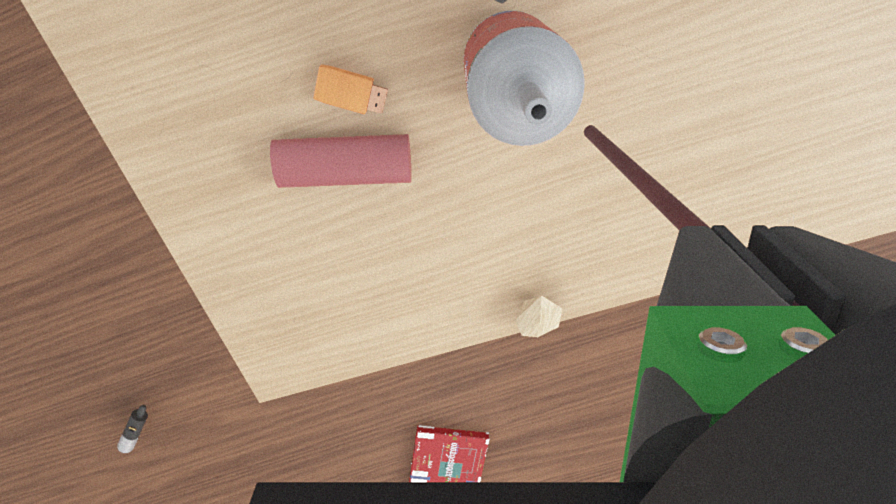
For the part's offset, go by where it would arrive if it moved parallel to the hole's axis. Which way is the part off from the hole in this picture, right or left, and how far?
Right, 15.0 mm

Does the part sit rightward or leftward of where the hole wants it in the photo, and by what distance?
Rightward, 15.0 mm

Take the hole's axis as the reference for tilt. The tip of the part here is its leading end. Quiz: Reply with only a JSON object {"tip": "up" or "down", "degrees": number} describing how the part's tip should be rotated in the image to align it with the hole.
{"tip": "up", "degrees": 3.6}

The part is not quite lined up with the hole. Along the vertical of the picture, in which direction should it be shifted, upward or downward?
Upward

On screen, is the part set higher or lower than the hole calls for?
lower
